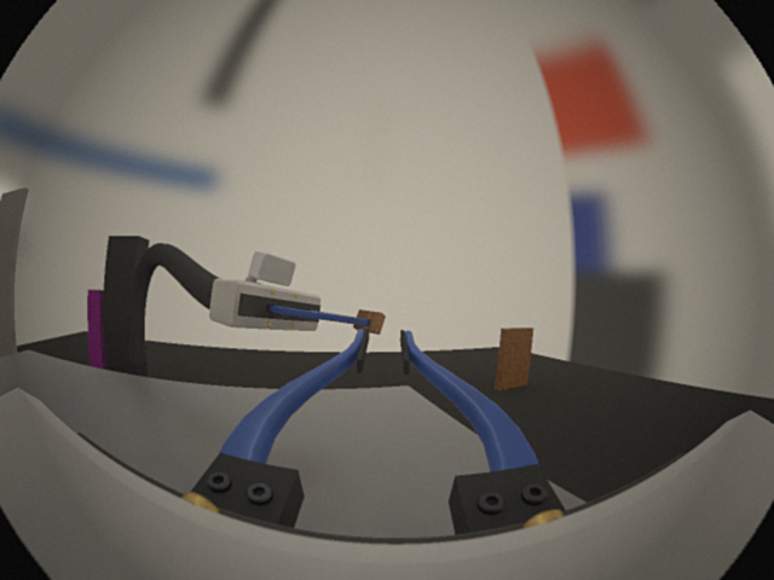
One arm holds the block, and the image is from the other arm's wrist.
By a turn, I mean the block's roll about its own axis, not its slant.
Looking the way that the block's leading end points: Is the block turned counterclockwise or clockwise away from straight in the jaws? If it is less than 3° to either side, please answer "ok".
Counterclockwise
